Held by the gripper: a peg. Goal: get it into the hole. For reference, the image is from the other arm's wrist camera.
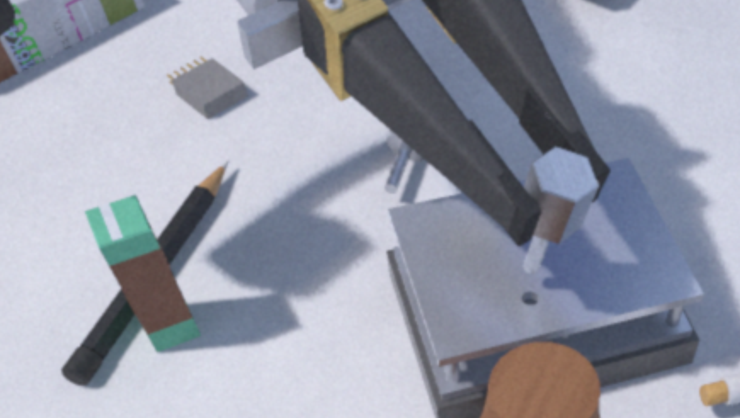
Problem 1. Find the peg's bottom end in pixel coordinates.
(531, 267)
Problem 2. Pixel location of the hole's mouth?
(530, 298)
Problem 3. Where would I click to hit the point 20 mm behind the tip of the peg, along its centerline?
(544, 230)
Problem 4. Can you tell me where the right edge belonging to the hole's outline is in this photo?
(539, 298)
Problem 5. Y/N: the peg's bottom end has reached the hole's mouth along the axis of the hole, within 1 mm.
No
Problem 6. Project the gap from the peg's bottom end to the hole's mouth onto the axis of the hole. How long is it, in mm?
8.9 mm
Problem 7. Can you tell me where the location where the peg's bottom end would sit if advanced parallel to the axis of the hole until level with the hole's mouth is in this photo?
(530, 284)
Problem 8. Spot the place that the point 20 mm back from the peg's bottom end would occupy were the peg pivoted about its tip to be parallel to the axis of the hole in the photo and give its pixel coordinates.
(533, 224)
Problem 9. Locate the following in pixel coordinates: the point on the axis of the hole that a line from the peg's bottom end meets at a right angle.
(531, 281)
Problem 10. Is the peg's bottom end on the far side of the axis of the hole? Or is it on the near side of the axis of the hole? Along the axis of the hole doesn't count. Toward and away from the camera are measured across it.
Far side
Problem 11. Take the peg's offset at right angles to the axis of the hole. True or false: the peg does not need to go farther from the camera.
True
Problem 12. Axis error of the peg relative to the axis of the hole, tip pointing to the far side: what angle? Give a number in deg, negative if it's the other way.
5.0
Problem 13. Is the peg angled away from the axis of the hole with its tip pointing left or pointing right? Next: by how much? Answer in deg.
Left, 10.1°
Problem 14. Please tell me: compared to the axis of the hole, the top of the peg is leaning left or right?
Right
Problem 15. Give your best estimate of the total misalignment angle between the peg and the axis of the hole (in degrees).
11.3°
